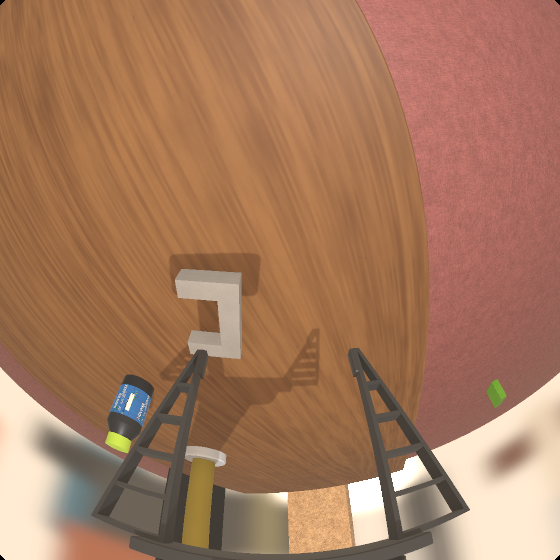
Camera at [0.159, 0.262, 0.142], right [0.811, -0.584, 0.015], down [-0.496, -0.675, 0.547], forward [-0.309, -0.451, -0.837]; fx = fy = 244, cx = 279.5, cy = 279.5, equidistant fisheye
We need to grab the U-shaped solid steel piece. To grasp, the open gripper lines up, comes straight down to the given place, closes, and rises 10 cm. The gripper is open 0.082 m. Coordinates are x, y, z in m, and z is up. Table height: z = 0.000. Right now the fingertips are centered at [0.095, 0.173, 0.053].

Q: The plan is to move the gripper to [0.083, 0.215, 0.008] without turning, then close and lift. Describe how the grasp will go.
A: A finger catches its edge, and pushes it aside.
